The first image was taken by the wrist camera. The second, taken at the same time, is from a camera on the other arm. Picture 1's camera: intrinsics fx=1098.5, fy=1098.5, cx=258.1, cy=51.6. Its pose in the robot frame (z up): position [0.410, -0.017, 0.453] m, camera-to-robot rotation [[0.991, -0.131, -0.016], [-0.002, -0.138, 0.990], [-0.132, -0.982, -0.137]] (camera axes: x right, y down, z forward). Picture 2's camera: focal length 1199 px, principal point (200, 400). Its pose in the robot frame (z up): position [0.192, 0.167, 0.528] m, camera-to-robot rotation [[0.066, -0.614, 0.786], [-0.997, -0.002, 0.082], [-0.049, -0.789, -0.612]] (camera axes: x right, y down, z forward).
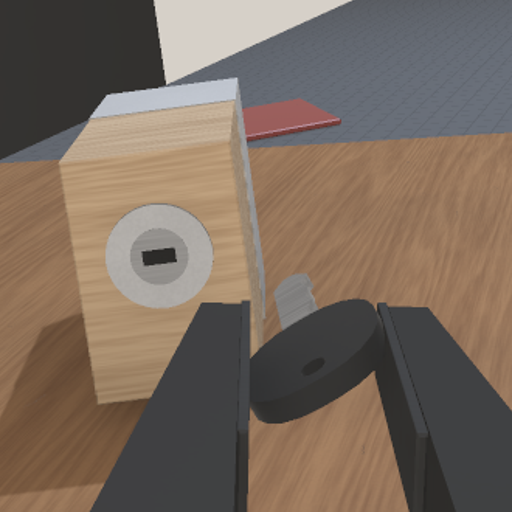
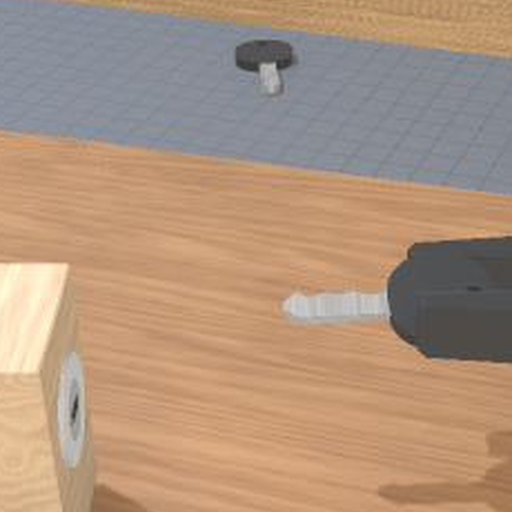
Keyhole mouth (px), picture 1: (159, 256)
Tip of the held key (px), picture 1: (292, 283)
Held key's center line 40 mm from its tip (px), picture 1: (319, 376)
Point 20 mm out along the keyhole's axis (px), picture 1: (150, 289)
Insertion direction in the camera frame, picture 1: [0.00, -0.14, 0.99]
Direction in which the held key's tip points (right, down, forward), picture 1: [-0.07, -0.12, 0.99]
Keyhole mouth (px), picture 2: (74, 409)
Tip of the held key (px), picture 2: (283, 308)
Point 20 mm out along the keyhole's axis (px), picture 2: (173, 409)
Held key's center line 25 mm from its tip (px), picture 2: (400, 303)
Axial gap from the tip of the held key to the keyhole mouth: 41.8 mm
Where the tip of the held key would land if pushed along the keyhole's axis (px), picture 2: (91, 309)
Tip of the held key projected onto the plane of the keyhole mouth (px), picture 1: (285, 216)
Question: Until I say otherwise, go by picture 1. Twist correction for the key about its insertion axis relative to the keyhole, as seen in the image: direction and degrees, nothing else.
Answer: clockwise 22°
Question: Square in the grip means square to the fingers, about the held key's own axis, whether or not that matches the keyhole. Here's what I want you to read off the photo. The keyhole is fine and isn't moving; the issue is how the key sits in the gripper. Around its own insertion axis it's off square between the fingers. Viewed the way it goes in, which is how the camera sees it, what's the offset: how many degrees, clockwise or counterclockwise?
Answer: 31 degrees counterclockwise
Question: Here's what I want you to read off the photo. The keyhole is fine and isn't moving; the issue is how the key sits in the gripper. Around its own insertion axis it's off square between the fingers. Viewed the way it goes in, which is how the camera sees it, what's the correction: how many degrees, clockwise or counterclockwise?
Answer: 31 degrees clockwise
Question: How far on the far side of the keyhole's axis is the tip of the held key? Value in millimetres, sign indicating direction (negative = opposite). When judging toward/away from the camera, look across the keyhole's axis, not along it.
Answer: -11.7
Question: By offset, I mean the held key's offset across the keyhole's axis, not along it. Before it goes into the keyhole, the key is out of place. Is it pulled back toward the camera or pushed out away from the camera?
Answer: Pulled back
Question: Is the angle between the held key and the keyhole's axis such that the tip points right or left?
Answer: Left
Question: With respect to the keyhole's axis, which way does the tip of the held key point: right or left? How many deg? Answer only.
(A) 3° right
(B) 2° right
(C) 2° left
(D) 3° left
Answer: D
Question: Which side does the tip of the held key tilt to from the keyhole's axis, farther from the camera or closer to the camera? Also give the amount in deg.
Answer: Farther, 1°
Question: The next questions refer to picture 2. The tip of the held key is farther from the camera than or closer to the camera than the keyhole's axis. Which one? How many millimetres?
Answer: Farther, 19.8 mm
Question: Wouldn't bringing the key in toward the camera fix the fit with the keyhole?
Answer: Yes
